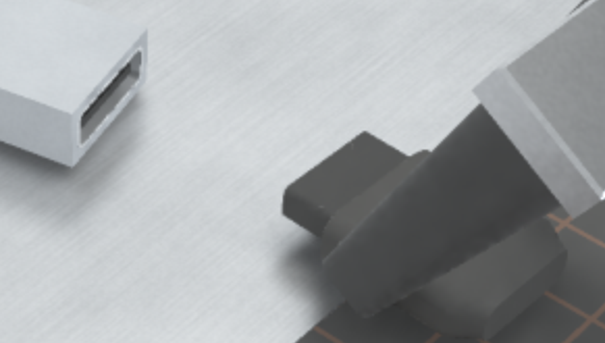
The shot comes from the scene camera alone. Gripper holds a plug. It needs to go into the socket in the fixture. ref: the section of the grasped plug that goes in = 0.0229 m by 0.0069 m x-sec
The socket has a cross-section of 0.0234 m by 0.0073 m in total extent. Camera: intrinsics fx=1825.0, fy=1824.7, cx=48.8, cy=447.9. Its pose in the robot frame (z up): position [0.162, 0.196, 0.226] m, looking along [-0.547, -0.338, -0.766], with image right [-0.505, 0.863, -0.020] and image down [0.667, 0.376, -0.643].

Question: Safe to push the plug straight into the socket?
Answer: Not yet. Tilt the plug's back end 10 deg toward the top of the picture and 11 deg further from the camera, pivoting on its tip. Then slide it straight in.

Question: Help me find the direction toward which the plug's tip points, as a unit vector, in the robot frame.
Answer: [-0.26, -0.96, 0.00]

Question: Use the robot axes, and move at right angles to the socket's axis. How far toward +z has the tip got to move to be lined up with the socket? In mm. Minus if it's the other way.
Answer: -0.2

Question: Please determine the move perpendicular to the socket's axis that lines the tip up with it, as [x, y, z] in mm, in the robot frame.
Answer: [-0.1, 0.0, -0.2]

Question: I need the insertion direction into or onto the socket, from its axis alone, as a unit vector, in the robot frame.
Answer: [0.00, -1.00, 0.00]

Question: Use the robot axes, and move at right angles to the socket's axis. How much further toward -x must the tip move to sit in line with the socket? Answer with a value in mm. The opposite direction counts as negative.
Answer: +0.1

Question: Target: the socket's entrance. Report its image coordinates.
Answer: (110, 96)

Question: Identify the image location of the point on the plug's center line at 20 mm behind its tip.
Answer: (412, 226)

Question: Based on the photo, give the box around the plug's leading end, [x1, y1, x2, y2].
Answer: [280, 130, 365, 214]

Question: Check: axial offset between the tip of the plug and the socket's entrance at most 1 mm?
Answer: no

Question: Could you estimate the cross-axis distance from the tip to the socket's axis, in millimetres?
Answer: 0.2
